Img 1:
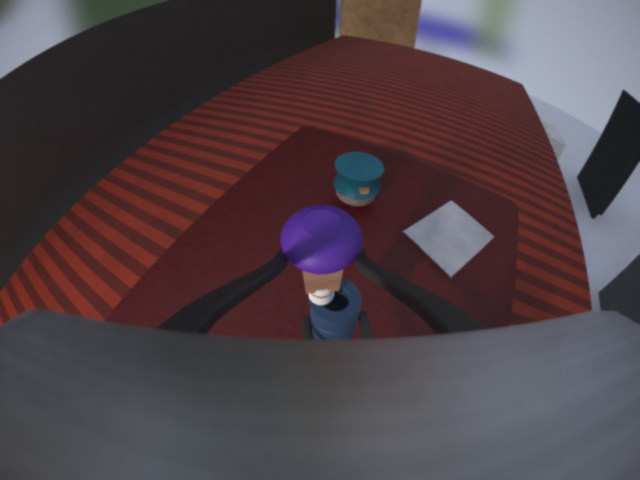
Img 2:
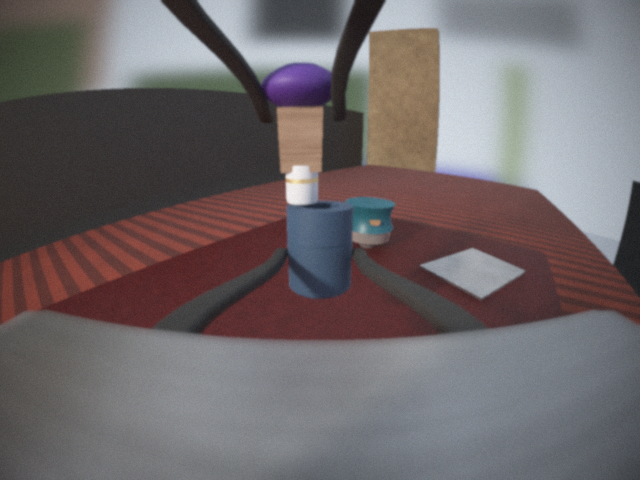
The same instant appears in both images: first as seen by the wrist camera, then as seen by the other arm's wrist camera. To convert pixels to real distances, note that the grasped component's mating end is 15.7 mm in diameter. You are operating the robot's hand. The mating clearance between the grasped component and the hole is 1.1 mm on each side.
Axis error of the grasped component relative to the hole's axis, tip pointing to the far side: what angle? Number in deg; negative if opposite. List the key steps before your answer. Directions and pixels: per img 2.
If it were straight, the grasped component would be seen about 81° from end-on
It's seen about 77° from end-on
Its rear end leans 81 - 77 = 4° to the near side, so its tip points to the far side
So: 4
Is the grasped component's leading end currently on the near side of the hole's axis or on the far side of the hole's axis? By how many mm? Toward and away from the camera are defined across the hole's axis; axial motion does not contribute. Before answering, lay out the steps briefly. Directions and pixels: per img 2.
Img 2: tip at [302, 201], hole at [319, 205]
Img 1: tip at [321, 294], hole at [335, 298]
Let g be the gap along the axis, d the offset away from img 2's camera, and s the offset to the right in img 2
s ≈ -8.6 mm
In img 2 it looks 2.2 mm out along the axis: 0.99 g + 0.17 d + 0.01 s = 2.2
In img 1 it looks 2.0 mm out along the axis: 0.52 g + 0.83 d + 0.21 s = 2.0
Solving: g = 1.7 mm, d = 3.5 mm
So: 3.5 mm to the far side
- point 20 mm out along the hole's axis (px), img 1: [337, 280]
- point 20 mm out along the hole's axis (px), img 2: [319, 164]
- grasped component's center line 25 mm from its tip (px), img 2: [301, 151]
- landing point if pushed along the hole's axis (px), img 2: [302, 204]
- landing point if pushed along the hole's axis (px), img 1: [321, 295]
